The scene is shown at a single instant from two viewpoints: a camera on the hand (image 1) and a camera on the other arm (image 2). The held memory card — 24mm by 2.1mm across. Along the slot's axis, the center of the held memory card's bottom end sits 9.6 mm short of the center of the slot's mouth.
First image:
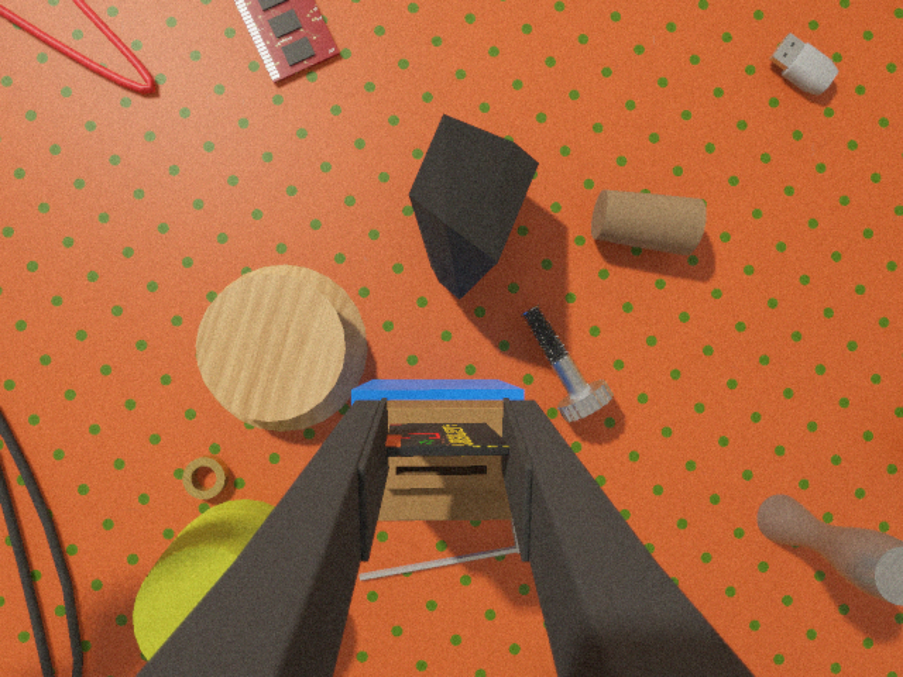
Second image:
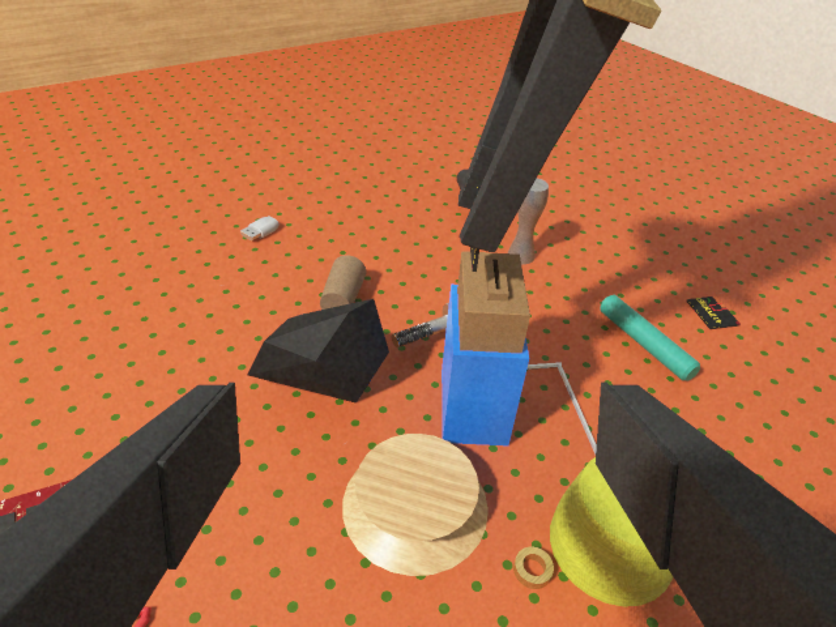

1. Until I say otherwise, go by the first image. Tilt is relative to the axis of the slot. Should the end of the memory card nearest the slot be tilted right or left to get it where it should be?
right
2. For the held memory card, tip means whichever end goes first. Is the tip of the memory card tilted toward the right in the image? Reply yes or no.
no
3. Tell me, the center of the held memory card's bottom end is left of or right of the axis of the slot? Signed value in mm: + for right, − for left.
-1.0
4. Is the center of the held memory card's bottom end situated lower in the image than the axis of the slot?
no
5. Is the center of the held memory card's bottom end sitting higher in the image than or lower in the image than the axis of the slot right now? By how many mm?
12.9 mm higher
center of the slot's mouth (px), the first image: (441, 470)
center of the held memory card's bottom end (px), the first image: (438, 427)
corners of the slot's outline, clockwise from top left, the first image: (395, 466), (486, 465), (486, 474), (395, 475)
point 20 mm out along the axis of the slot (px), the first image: (443, 489)
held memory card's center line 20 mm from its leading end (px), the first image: (443, 440)
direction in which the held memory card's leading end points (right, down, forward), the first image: [-0.07, 0.02, 1.00]
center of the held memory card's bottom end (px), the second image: (473, 258)
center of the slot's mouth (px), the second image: (496, 273)
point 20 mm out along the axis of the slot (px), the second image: (502, 240)
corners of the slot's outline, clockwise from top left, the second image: (492, 259), (497, 259), (501, 289), (496, 289)
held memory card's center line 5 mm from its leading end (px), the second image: (474, 249)
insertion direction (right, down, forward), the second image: [-0.05, 0.75, 0.66]
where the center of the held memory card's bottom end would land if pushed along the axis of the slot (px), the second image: (470, 273)
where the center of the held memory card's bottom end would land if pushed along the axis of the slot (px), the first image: (437, 422)
